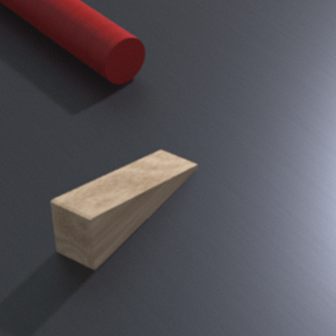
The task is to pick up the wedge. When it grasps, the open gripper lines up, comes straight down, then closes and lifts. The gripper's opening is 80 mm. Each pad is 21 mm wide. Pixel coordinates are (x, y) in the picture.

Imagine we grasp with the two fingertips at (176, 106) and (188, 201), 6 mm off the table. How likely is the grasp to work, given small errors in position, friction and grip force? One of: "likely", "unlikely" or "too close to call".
unlikely
